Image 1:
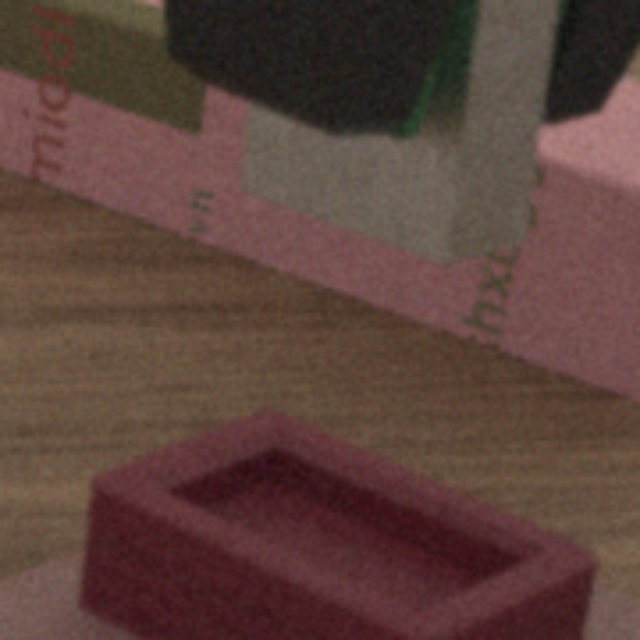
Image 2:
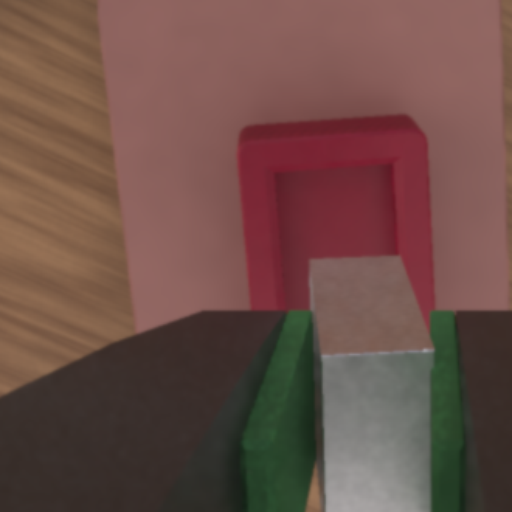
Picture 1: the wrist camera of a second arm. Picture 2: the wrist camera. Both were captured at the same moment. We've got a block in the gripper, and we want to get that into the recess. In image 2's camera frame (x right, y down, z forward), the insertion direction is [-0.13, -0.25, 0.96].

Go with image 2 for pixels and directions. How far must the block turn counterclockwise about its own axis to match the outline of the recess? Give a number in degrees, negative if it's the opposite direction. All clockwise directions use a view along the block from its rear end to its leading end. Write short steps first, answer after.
Across its leading end, its midline runs from (311, 350) to (400, 345)
Matched to the recess, that would run from (311, 352) to (399, 343)
So it's rolled about 3° clockwise
Answer: 3
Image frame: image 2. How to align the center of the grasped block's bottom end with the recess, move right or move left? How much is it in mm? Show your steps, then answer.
Leading end at (356, 347), recess at (341, 268)
Gap along the axis ≈ 25.2 mm
Pushed straight in, it lands at (340, 275)
Its miss has a component of 2.8 px left
Scale that way ≈ 7.8 px/mm
Offset = 2.8 / 7.8 = 0.4 mm
Answer: Right, 0.4 mm
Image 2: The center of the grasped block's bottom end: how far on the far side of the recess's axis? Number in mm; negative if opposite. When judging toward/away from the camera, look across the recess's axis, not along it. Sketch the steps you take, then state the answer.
Image 2: leading end at (356, 347), recess at (341, 268)
Image 1: leading end at (380, 216), recess at (342, 514)
Let g be the gap along the axis, d the offset away from image 2's camera, and s the offset to the right in image 2
s ≈ -0.4 mm
In image 2 it looks 8.5 mm out along the axis: 0.31 g + 0.95 d = 8.5
In image 1 it looks 23.0 mm out along the axis: 0.9 g + 0.19 d - 0.39 s = 23.0
Solving: g = 25.2 mm, d = 0.7 mm
Answer: 0.7
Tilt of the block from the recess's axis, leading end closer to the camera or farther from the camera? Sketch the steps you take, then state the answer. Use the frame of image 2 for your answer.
If it were straight, the block would be seen about 22° from end-on
It's seen about 24° from end-on
Its rear end leans 24 - 22 = 2° farther from the camera, so its leading end points closer to the camera
Answer: Closer
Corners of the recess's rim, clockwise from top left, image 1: (159, 481), (276, 434), (530, 548), (416, 602)
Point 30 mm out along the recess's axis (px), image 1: (396, 161)
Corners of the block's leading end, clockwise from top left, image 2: (309, 259), (399, 255), (400, 431), (313, 436)
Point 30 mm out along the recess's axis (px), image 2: (361, 357)
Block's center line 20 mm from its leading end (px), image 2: (374, 438)
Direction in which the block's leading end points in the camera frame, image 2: [-0.13, -0.28, 0.95]
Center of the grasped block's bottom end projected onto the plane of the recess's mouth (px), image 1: (336, 509)
